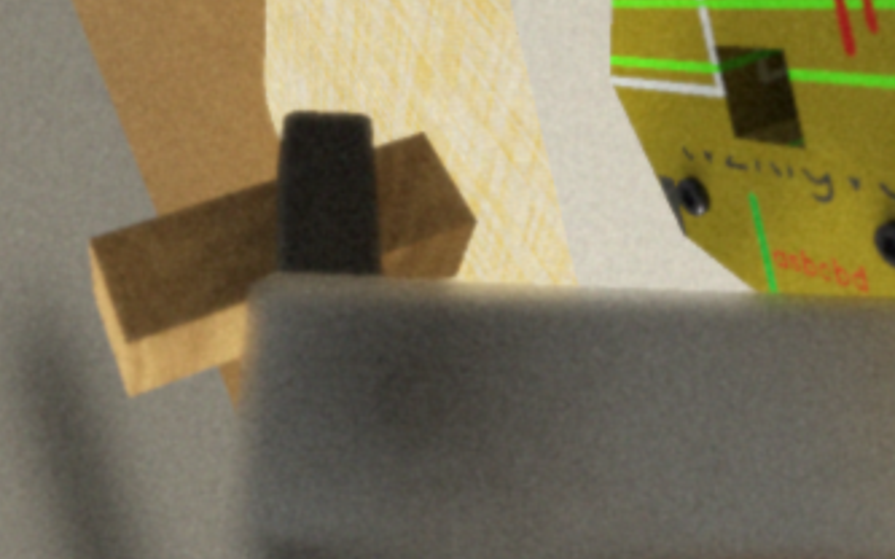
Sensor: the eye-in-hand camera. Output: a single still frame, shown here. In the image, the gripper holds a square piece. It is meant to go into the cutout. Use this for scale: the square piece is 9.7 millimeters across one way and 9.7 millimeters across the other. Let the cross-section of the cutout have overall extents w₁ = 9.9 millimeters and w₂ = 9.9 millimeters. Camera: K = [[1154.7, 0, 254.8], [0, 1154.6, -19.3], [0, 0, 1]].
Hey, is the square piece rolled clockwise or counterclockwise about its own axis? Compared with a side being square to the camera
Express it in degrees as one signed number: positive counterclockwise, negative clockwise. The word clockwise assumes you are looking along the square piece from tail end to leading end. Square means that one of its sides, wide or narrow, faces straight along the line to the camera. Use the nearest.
+26
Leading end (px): [440, 204]
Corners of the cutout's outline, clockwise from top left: [712, 45], [783, 48], [806, 149], [734, 138]
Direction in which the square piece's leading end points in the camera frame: [0.92, -0.25, 0.29]
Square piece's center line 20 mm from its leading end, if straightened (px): [232, 275]
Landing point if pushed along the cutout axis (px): [757, 94]
